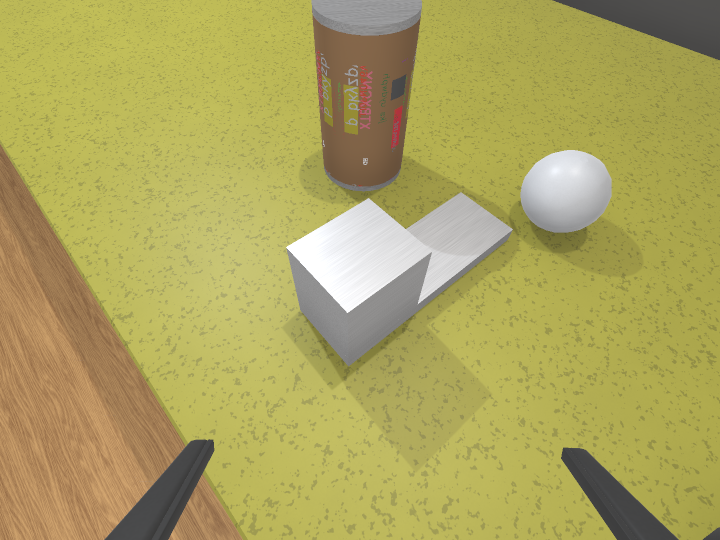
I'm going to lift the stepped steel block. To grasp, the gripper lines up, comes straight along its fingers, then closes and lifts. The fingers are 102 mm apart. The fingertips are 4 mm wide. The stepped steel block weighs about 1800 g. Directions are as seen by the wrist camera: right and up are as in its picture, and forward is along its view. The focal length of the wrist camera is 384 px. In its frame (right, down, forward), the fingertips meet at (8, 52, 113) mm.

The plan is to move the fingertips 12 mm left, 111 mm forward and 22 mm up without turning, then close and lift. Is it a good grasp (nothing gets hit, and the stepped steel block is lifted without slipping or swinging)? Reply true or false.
false

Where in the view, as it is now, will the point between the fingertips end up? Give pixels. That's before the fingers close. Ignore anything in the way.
(354, 322)
